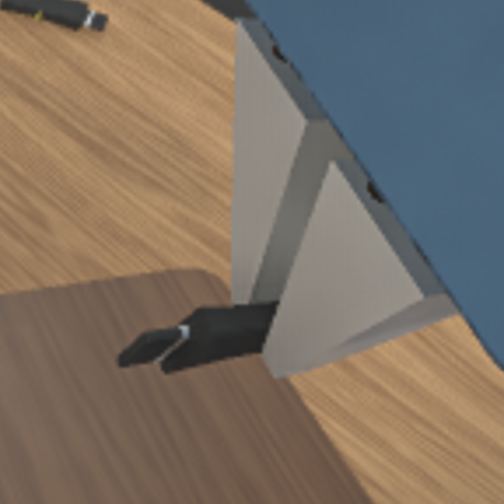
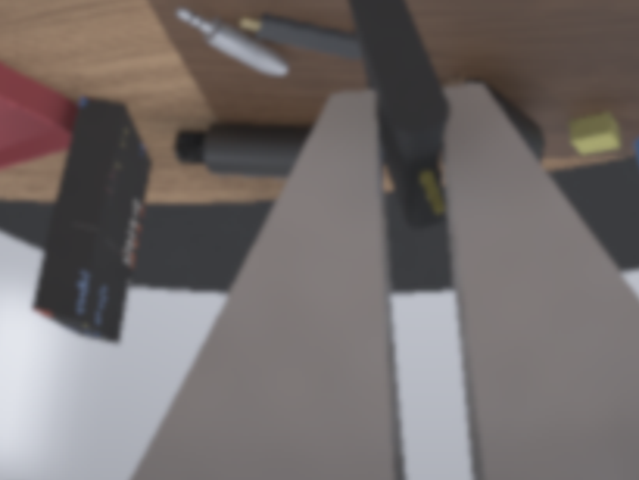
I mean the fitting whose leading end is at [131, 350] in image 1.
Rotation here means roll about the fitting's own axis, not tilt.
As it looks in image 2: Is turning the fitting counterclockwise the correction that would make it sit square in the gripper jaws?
no

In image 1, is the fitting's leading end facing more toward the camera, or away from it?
toward
